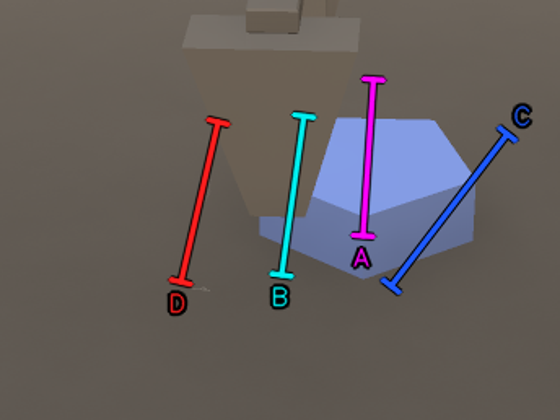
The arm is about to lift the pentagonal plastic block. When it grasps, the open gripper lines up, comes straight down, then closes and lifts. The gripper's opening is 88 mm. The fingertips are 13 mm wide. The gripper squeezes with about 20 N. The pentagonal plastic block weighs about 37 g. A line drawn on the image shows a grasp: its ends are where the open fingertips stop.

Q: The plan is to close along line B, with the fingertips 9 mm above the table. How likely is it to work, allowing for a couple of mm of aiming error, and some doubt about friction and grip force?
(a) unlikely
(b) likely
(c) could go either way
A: b
